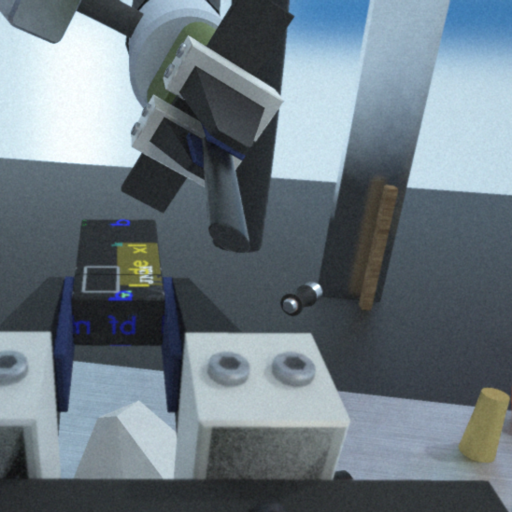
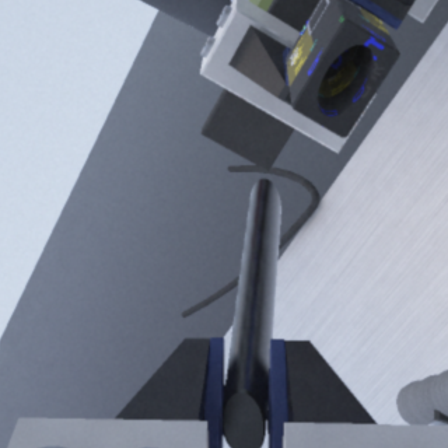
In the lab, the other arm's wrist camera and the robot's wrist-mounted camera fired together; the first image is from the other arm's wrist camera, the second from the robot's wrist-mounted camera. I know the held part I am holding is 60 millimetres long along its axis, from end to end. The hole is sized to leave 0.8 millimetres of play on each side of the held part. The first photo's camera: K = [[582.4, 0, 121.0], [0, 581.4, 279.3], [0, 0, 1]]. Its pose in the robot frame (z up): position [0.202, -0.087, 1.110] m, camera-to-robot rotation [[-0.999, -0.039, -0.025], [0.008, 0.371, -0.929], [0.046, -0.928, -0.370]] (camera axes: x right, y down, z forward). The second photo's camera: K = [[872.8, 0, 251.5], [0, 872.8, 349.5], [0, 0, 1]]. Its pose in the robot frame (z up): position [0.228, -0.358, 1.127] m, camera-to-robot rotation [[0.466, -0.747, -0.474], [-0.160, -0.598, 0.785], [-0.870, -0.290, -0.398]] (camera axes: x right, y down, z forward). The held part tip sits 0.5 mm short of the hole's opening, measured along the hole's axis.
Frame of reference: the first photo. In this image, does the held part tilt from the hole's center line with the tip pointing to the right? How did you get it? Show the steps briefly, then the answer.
Tip at (229, 239)
50 mm back along its center line: (218, 160)
If it were straight, that would be at (203, 162)
The difference has a component of 14.8 px to the right
At about 3.29 px/mm, that's 14.8 / 3.29 = 4.5 mm
Its tail end leans asin(4.5 / 50) = 5° that way, so its tip points to the left
Answer: No
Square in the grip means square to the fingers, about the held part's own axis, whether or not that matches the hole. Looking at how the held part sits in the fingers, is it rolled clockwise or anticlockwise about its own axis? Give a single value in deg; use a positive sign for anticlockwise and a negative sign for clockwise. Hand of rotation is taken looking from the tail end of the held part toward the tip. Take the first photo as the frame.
+4
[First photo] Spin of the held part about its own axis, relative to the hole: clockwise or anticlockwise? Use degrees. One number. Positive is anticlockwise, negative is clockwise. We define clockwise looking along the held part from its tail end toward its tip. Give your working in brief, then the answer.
Across its tip, its midline runs from (221, 247) to (237, 230)
Matched to the hole, that would run from (228, 249) to (230, 228)
So it's rolled about 33° anticlockwise
Answer: +33
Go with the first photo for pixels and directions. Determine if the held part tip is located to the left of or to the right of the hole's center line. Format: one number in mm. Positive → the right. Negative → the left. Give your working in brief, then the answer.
Tip at (229, 239), hole at (118, 240)
Gap along the axis ≈ 0.5 mm
Pushed straight in, it lands at (229, 240)
Its miss has a component of 109.9 px to the right
Scale that way ≈ 4.27 px/mm
Offset = 109.9 / 4.27 = 25.7 mm
Answer: +25.7
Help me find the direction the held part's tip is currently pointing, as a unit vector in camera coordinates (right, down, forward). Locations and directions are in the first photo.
[-0.09, 0.54, -0.83]
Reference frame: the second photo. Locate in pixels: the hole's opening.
(345, 81)
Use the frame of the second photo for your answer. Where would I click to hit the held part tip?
(265, 206)
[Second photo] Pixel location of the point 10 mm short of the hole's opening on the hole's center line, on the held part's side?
(351, 98)
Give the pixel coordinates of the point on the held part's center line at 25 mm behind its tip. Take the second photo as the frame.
(258, 278)
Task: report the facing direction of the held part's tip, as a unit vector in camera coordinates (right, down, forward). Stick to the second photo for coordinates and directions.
[0.06, -0.59, 0.80]
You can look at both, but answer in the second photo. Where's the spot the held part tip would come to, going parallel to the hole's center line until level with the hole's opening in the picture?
(265, 205)
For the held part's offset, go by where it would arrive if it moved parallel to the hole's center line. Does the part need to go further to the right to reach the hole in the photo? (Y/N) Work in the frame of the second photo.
Y
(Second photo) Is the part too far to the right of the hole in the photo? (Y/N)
N
